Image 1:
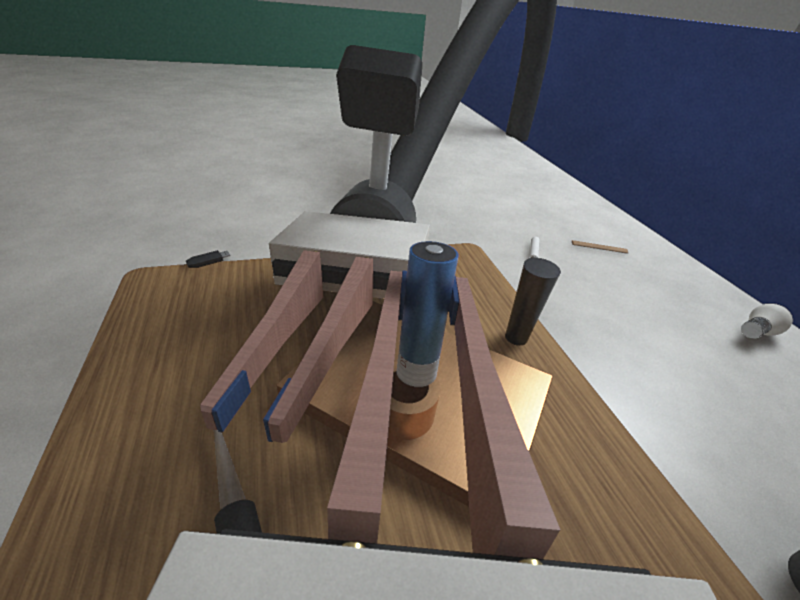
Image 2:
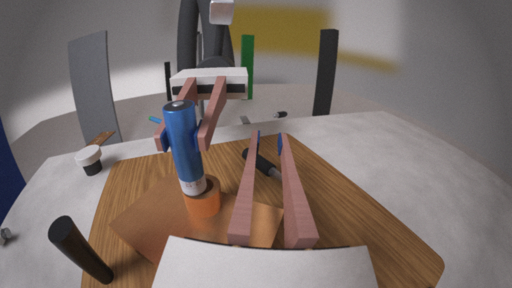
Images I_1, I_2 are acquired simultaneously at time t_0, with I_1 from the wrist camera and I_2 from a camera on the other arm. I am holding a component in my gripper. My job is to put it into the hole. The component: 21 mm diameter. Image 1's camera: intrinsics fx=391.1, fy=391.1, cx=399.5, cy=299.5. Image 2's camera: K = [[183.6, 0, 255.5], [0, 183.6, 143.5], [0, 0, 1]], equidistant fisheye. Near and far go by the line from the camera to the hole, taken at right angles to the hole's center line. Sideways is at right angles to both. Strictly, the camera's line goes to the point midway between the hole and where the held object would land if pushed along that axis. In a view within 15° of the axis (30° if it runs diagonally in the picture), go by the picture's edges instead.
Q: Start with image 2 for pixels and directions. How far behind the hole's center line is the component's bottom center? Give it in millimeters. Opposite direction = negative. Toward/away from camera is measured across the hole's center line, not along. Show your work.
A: Image 2: bottom at (194, 186), hole at (200, 185)
Image 1: bottom at (416, 372), hole at (407, 385)
Let g be the gap along the axis, d the offset away from image 2's camera, and s the offset to the right in image 2
s ≈ -5.7 mm
In image 2 it looks 0.1 mm out along the axis: 0.77 g + 0.63 d + 0.01 s = 0.1
In image 1 it looks 7.3 mm out along the axis: 0.63 g - 0.72 d - 0.28 s = 7.3
Solving: g = 3.9 mm, d = -4.5 mm
Answer: -4.5

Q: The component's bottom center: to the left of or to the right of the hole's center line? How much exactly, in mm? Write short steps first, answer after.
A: Bottom at (194, 186), hole at (200, 185)
Gap along the axis ≈ 3.9 mm
Pushed straight in, it lands at (195, 190)
Its miss has a component of 6.6 px to the left
Scale that way ≈ 1.16 px/mm
Offset = 6.6 / 1.16 = 5.7 mm
Answer: left, 5.7 mm

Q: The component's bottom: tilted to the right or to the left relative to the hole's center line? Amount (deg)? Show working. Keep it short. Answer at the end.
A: Bottom at (194, 186)
50 mm back along its center line: (182, 133)
If it were straight, that would be at (184, 130)
The difference has a component of 1.9 px to the left
At about 1.45 px/mm, that's 1.9 / 1.45 = 1.3 mm
Its rear end leans asin(1.3 / 50) = 1° that way, so its bottom points to the right
Answer: right, 1 degree

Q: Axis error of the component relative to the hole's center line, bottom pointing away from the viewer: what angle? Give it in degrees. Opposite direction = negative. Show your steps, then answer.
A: Bottom at (194, 186)
50 mm back along its center line: (182, 133)
If it were straight, that would be at (184, 130)
The difference has a component of 2.6 px toward the viewer
At about 0.56 px/mm, that's 2.6 / 0.56 = 4.6 mm
Its rear end leans asin(4.6 / 50) = 5° that way, so its bottom points away from the viewer
Answer: +5
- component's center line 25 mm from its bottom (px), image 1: (421, 334)
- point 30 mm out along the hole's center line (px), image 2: (195, 155)
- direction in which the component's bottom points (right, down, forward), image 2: [-0.04, 0.84, 0.54]
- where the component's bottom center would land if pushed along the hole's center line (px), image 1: (415, 377)
